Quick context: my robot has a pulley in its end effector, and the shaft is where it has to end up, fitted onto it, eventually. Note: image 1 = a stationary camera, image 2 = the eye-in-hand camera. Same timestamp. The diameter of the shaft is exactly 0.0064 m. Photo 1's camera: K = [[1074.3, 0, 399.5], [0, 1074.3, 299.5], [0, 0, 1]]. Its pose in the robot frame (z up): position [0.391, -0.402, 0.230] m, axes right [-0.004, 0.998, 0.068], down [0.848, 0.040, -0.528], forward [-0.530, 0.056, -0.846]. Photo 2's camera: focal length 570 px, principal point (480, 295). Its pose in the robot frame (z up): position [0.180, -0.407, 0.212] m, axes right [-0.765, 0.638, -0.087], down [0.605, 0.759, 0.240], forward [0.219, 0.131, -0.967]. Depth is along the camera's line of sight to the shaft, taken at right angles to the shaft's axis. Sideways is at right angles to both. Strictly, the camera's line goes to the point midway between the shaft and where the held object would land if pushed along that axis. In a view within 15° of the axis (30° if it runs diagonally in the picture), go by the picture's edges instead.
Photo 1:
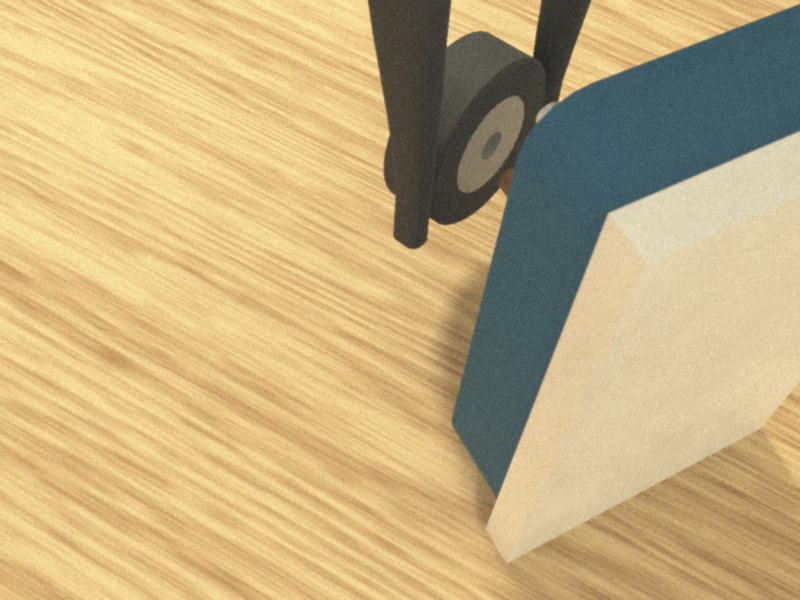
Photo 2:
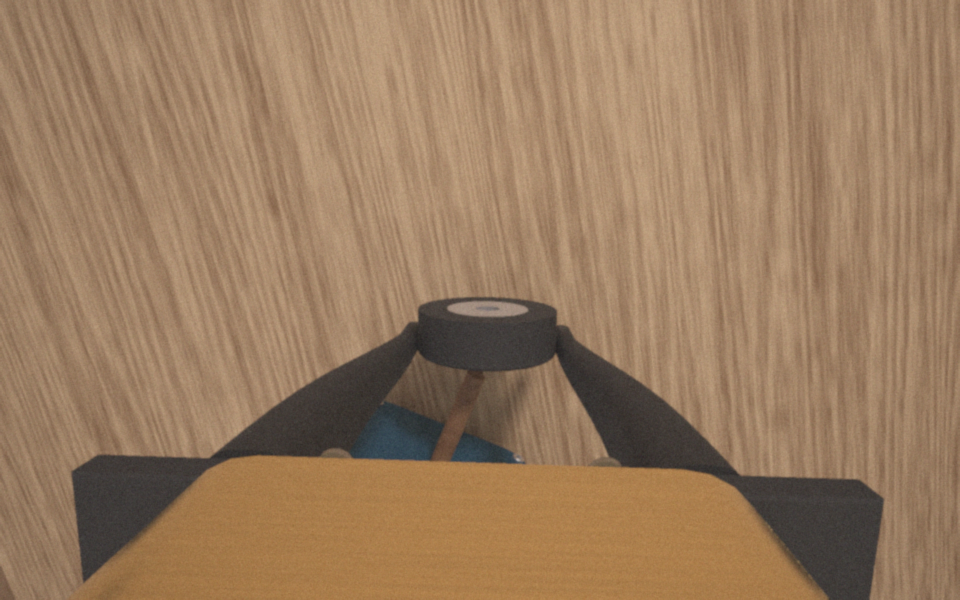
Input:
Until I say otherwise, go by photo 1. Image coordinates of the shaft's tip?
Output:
(507, 173)

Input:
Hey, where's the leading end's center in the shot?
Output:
(491, 145)

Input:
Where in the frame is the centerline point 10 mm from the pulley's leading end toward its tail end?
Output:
(457, 125)

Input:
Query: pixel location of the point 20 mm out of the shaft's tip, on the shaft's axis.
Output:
(463, 113)

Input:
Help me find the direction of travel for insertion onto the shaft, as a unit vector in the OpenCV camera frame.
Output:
[0.48, 0.76, -0.44]

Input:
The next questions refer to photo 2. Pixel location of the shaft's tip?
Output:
(478, 370)

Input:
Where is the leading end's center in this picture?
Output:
(486, 351)

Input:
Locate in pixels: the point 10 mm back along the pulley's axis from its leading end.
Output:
(487, 321)

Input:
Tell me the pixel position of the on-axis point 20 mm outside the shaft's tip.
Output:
(500, 316)

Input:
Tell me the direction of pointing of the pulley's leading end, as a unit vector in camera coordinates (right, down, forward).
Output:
[-0.02, 0.99, 0.17]

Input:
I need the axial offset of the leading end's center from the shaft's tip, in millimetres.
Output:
7.7

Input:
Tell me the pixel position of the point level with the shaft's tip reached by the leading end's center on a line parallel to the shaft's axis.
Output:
(478, 372)

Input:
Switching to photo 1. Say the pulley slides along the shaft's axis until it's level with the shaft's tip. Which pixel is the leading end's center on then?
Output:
(508, 169)

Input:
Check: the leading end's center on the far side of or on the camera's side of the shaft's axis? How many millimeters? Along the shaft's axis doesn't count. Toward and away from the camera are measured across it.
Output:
1.2 mm to the camera's side

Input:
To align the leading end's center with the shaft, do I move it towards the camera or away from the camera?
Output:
away

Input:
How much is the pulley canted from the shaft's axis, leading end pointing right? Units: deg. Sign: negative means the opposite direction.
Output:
20

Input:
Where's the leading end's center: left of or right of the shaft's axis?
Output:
right

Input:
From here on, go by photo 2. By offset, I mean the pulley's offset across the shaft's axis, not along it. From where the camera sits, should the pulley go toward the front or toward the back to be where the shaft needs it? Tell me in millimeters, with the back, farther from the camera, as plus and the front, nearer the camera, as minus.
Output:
+1.5 mm

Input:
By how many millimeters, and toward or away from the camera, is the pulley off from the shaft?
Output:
1.5 mm toward the camera.

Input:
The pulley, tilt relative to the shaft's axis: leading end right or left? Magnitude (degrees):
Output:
21 deg right

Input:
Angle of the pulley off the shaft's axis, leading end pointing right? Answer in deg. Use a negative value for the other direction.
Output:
21
